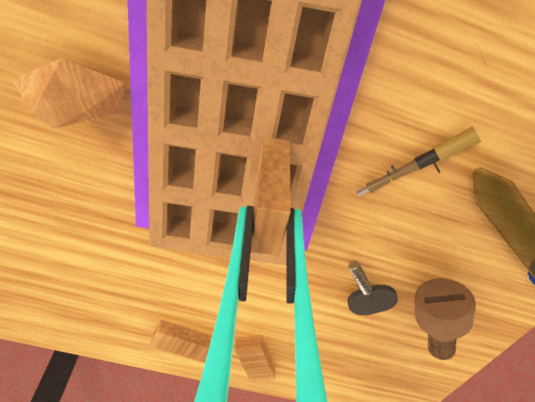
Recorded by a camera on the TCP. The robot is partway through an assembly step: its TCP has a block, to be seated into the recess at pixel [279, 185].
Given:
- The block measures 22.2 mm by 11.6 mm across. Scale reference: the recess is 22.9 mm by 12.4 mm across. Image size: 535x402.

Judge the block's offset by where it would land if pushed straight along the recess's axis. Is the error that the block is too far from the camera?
No

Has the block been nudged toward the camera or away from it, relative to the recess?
Toward it

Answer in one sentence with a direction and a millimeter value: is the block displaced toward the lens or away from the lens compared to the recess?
It is displaced 15 mm toward the lens.

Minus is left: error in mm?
-4 mm

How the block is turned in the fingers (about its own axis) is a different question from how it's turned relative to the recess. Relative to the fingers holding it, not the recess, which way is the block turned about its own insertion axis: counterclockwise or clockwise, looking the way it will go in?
Clockwise

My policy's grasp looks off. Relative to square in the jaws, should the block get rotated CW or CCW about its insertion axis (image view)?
CCW
